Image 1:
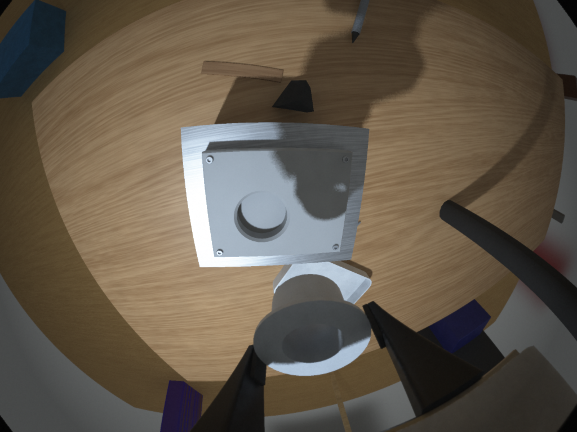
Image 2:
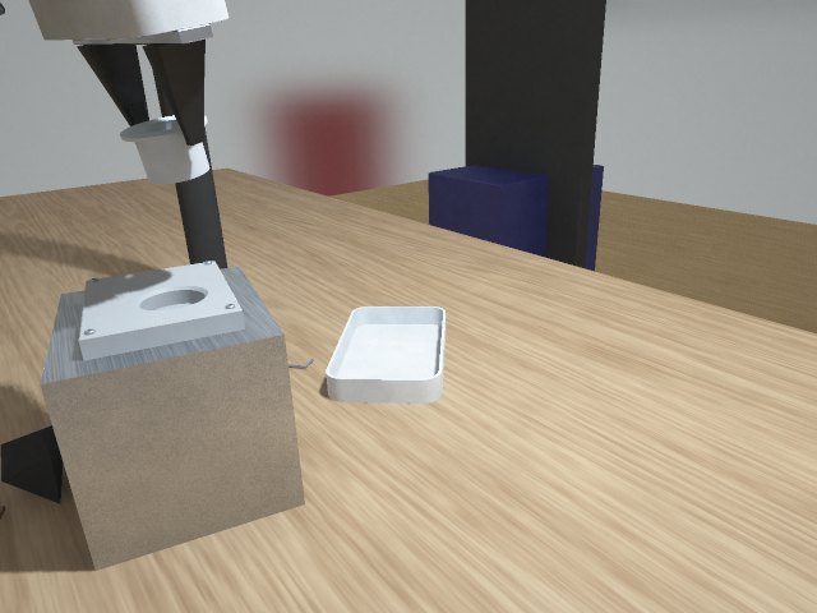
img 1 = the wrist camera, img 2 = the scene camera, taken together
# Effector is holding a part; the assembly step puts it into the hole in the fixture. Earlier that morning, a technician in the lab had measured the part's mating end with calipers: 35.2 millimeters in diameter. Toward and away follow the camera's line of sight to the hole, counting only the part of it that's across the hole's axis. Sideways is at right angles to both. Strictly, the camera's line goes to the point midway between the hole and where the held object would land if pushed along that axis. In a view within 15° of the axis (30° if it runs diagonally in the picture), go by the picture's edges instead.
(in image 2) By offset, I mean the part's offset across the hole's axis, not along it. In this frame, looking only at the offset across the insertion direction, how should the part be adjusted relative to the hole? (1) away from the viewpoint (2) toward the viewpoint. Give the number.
2

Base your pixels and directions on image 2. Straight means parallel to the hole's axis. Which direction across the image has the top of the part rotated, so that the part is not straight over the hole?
Left

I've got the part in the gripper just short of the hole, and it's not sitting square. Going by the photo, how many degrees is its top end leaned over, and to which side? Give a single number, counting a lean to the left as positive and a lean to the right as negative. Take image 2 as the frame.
8°

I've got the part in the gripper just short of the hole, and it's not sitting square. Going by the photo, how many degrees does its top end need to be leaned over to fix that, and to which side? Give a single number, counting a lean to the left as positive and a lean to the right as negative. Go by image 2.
-8°

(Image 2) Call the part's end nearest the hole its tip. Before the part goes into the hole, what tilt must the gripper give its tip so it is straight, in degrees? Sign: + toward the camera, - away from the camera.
+7°

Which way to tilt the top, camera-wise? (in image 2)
Away from the camera.

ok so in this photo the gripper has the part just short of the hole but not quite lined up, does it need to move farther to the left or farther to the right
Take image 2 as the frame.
farther to the left

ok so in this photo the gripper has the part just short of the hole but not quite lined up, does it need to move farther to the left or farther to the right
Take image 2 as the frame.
farther to the left
